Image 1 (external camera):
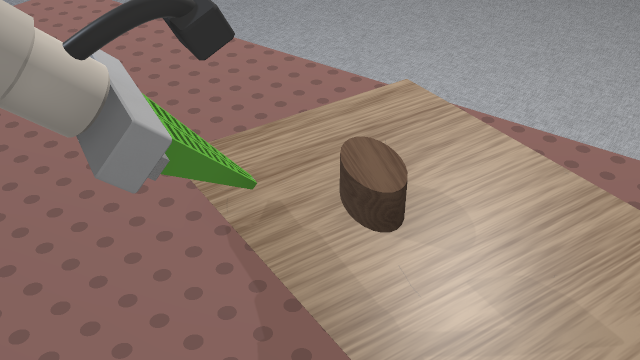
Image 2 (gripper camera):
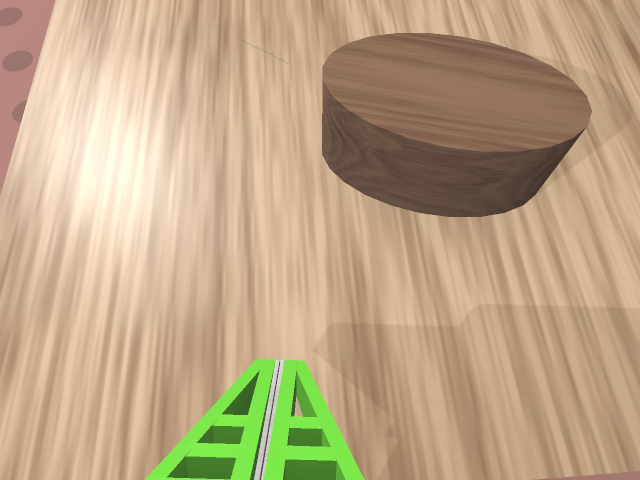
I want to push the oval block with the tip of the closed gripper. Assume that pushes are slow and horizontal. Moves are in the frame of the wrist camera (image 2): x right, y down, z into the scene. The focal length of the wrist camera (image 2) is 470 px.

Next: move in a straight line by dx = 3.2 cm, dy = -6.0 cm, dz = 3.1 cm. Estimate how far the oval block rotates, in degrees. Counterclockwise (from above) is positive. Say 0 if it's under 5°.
-9
